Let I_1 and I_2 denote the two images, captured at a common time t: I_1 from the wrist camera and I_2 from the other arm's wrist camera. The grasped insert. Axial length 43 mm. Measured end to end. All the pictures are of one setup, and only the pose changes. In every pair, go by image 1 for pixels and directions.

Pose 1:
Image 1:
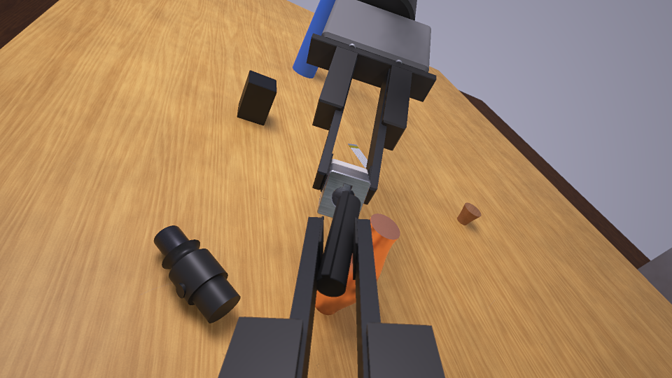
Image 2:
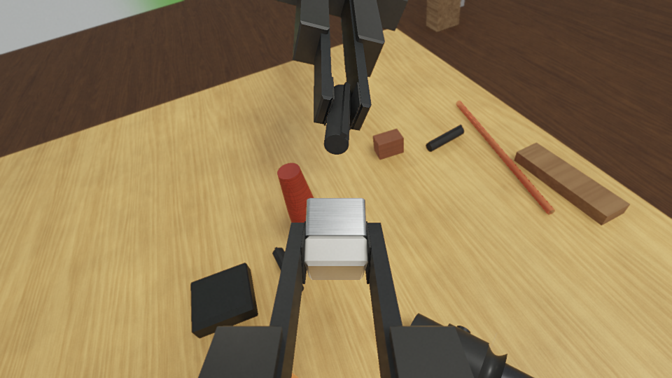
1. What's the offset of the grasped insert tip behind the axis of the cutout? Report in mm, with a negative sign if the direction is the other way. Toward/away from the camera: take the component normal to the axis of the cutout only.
-7.4
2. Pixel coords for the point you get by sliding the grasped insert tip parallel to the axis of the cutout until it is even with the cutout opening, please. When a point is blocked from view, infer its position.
[348, 183]

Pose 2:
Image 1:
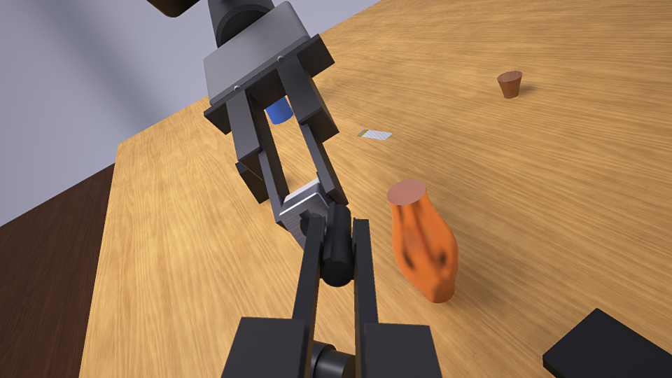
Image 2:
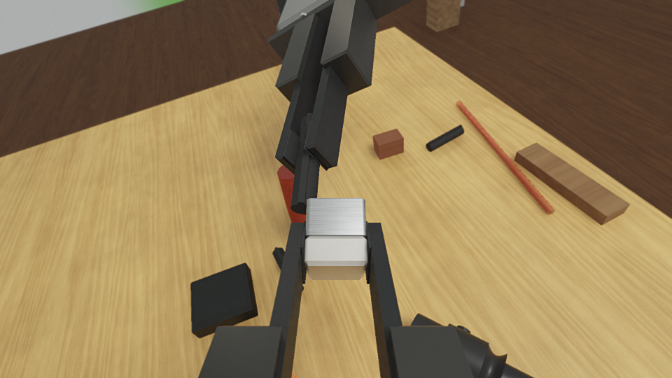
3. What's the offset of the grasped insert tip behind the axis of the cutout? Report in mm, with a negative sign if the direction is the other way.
-6.2
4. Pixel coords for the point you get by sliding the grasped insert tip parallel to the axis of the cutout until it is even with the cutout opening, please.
[339, 213]
